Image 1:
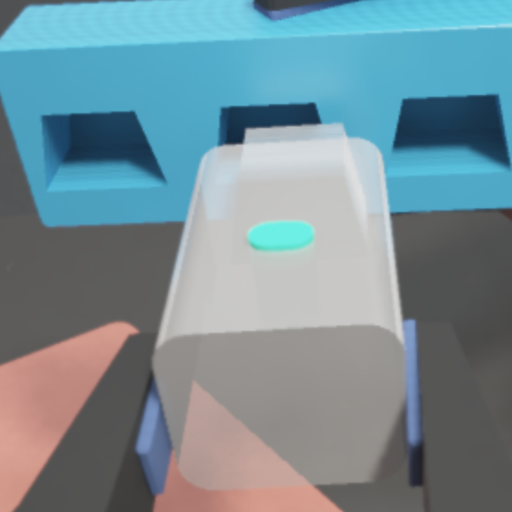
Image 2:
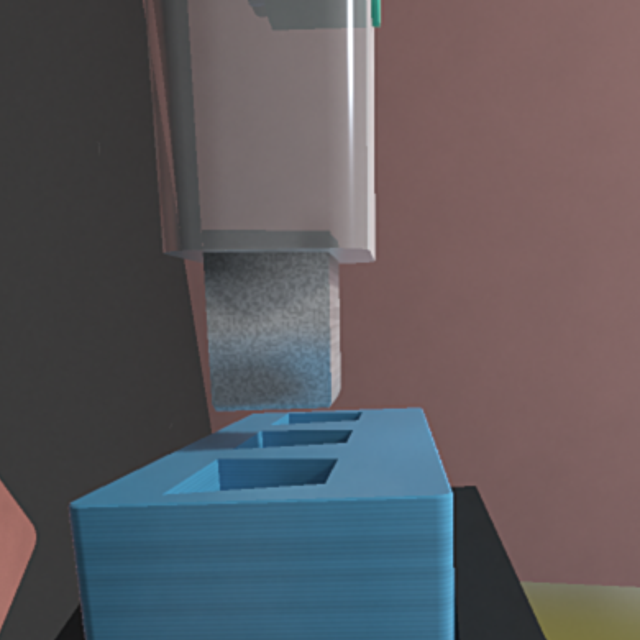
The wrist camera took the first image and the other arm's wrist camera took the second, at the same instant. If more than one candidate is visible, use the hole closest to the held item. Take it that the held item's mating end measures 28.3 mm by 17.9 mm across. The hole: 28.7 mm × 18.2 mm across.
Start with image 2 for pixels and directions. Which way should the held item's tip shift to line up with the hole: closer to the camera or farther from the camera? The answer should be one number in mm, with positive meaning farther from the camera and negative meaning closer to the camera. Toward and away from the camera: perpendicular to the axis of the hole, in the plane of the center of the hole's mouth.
5.8
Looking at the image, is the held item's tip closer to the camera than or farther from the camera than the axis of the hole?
Closer
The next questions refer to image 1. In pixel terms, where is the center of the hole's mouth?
x=272, y=144
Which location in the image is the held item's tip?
x=298, y=163
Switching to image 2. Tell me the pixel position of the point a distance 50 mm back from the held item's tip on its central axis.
x=271, y=67
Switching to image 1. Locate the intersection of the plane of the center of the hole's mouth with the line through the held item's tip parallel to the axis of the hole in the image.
x=300, y=149
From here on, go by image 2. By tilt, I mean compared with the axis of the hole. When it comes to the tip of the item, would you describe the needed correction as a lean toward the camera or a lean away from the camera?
Toward
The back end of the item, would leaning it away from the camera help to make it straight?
Yes
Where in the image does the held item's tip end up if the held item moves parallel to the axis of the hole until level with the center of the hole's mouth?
x=285, y=441
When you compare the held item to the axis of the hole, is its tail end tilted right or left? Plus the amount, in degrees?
Right, 1°
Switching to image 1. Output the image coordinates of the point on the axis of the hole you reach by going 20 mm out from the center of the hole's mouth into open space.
x=265, y=188
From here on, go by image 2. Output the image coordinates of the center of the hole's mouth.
x=299, y=437
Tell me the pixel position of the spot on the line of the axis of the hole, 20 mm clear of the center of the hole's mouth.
x=292, y=320
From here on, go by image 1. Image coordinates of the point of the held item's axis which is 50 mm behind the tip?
x=292, y=288
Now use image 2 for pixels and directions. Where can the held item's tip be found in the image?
x=283, y=401
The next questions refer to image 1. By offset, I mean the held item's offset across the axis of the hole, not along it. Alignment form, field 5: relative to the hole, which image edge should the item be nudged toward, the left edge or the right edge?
Left edge
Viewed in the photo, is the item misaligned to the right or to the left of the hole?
Right
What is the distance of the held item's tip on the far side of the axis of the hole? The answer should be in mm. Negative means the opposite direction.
0.1
